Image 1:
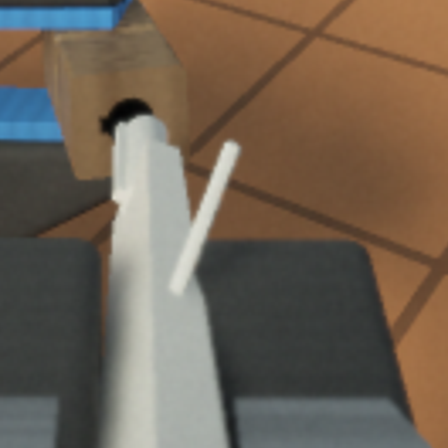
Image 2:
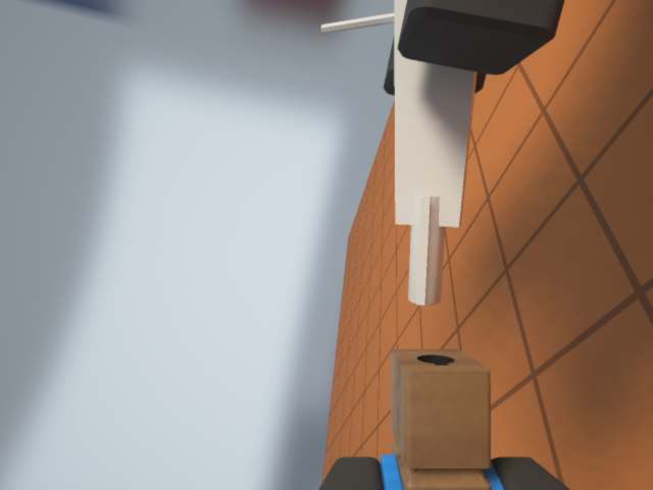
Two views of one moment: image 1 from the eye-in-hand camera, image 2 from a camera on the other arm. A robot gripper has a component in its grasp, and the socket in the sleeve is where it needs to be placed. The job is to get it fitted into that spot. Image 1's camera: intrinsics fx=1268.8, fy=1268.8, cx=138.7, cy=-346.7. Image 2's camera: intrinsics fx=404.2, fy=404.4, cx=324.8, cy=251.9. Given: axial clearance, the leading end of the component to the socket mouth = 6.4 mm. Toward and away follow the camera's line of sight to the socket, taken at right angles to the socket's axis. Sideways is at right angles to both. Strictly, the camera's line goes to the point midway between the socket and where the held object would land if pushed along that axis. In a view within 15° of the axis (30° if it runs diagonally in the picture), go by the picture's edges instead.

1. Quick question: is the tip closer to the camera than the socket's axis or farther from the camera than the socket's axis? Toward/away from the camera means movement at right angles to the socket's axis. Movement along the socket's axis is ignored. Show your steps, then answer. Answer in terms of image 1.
Image 1: tip at (145, 137), socket at (130, 122)
Image 2: tip at (424, 300), socket at (435, 359)
Let g be the gap along the axis, d the offset away from image 1's camera, and s the offset to the right in image 1
s ≈ 0.5 mm
In image 1 it looks 1.5 mm out along the axis: 0.39 g + 0.92 d - 0.01 s = 1.5
In image 2 it looks 6.1 mm out along the axis: 0.97 g + 0.14 d + 0.19 s = 6.1
Solving: g = 6.3 mm, d = -1.1 mm
Final answer: closer
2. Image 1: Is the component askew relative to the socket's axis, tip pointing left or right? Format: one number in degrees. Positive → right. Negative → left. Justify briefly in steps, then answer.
Tip at (145, 137)
30 mm back along its center line: (150, 368)
If it were straight, that would be at (252, 354)
The difference has a component of 98.3 px left
At about 19.32 px/mm, that's 98.3 / 19.32 = 5.1 mm
Its back end leans asin(5.1 / 30) = 10° that way, so its tip points right
Final answer: 10
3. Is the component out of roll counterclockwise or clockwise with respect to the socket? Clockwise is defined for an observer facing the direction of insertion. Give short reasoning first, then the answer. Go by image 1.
Across its tip, its midline runs from (120, 128) to (170, 146)
Matched to the socket, that would run from (118, 138) to (172, 136)
So it's rolled about 24° clockwise
Final answer: clockwise
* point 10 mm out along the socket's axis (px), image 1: (154, 172)
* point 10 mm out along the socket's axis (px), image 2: (435, 267)
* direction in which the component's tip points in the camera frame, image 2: [-0.01, 0.99, 0.17]
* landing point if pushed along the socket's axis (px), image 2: (424, 359)
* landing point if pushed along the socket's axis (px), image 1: (130, 107)
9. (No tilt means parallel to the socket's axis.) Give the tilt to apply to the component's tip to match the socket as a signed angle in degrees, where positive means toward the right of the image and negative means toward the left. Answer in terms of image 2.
+3°
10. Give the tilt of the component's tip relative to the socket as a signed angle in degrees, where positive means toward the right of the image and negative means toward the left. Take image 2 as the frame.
-3°
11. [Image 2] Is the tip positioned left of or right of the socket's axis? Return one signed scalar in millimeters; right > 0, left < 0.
-1.2
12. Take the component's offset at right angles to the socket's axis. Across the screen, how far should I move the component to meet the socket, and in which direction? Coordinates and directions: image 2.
1.2 mm to the right
